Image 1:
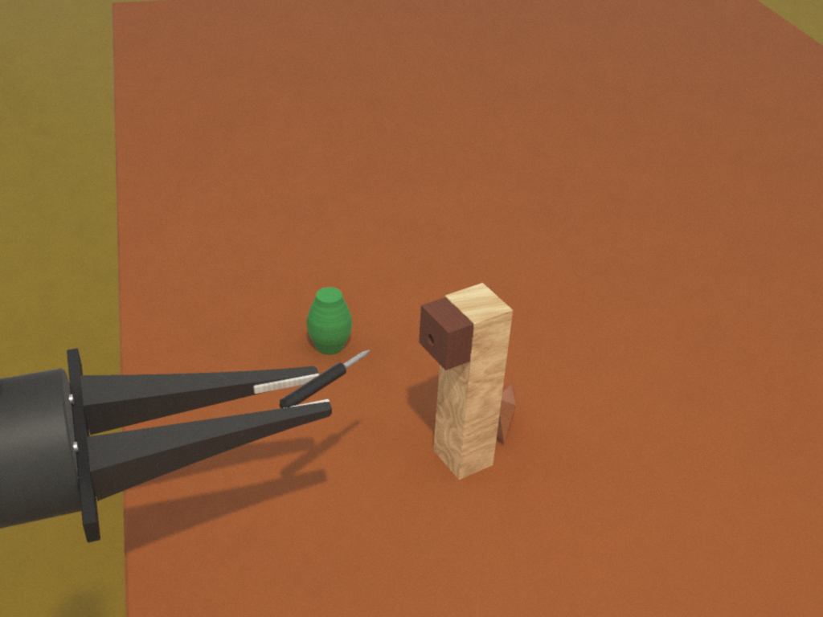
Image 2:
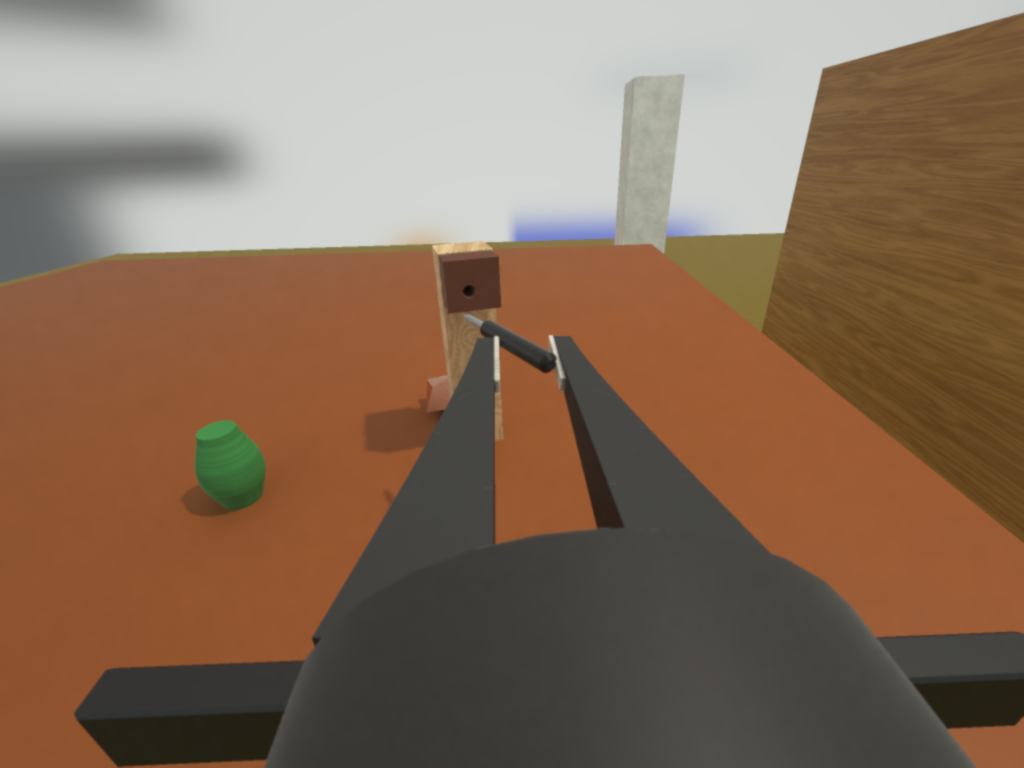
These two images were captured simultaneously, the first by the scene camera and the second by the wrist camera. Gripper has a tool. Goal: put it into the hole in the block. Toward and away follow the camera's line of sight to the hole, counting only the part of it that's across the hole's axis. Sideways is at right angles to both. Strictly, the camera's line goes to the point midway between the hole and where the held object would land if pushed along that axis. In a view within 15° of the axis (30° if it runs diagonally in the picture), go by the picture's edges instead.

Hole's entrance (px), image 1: (430, 339)
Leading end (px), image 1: (369, 350)
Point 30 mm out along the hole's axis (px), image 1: (384, 355)
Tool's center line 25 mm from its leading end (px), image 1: (337, 370)
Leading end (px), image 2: (463, 315)
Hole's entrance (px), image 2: (469, 291)
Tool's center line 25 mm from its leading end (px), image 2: (491, 330)
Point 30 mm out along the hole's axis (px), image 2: (480, 308)
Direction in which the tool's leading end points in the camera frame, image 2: [-0.53, -0.36, 0.77]
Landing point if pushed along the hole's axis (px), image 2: (452, 294)
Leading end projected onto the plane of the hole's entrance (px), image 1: (422, 331)
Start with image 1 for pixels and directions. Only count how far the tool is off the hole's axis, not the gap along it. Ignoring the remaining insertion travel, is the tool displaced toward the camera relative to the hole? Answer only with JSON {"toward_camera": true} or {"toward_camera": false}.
{"toward_camera": false}
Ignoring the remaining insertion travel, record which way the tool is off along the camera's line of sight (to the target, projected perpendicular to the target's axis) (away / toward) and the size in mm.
Away, 6.5 mm
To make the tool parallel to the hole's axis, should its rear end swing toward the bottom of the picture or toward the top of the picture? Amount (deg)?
11° up
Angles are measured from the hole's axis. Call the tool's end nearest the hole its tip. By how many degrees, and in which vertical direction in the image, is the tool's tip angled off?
11° up
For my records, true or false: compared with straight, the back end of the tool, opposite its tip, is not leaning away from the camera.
True
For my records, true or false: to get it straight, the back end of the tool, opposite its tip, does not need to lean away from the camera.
False
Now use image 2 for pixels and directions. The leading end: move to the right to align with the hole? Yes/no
Yes
